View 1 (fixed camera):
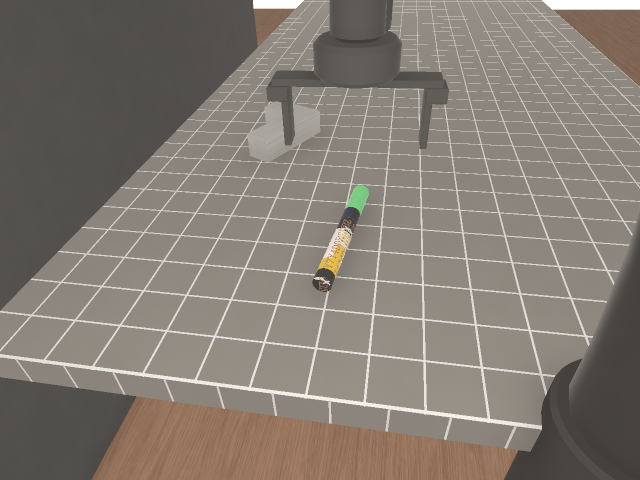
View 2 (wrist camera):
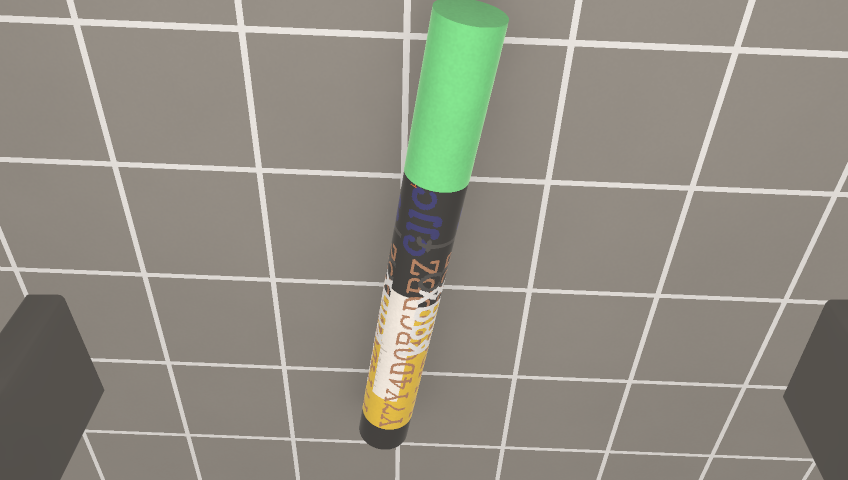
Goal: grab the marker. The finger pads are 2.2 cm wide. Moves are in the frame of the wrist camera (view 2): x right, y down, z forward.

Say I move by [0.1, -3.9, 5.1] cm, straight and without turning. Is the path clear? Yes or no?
Yes

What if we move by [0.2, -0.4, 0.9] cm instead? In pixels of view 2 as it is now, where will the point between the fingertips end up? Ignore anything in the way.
[452, 312]

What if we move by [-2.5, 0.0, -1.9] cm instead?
[244, 370]
